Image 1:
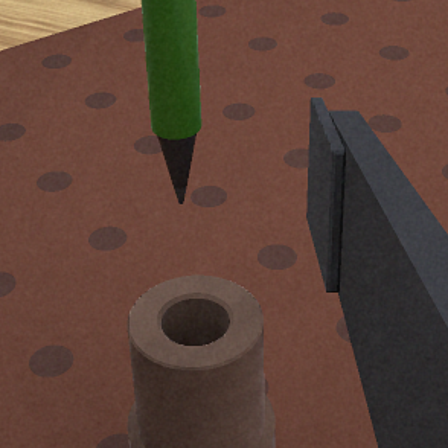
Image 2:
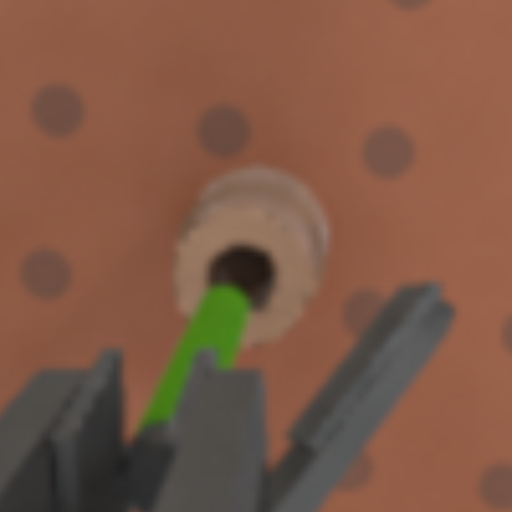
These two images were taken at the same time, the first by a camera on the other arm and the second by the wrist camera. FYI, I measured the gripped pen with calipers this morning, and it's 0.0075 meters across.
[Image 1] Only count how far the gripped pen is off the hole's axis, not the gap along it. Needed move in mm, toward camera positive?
1.6 mm

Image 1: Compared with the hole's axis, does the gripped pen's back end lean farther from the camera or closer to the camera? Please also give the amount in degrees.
0 degrees

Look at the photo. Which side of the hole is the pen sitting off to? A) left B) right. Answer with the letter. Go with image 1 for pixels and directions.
A

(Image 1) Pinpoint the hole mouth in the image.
(195, 318)

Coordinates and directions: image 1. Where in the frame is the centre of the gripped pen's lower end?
(181, 202)

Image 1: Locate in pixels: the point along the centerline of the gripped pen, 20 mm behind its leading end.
(174, 92)

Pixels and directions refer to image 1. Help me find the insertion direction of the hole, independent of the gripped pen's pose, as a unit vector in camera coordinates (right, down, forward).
[0.04, 0.82, 0.58]

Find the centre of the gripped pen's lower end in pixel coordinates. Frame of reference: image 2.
(231, 293)

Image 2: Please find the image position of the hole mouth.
(241, 279)

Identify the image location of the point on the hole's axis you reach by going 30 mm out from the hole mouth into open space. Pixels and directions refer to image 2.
(227, 314)

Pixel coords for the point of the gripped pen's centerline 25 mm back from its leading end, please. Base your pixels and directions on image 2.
(217, 325)

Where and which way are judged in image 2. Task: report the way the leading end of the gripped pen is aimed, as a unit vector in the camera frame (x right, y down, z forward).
[0.00, -0.28, 0.96]

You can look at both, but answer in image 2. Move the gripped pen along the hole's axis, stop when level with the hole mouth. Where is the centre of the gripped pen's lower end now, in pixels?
(241, 268)

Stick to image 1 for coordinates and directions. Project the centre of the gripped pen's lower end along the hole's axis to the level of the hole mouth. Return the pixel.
(188, 312)
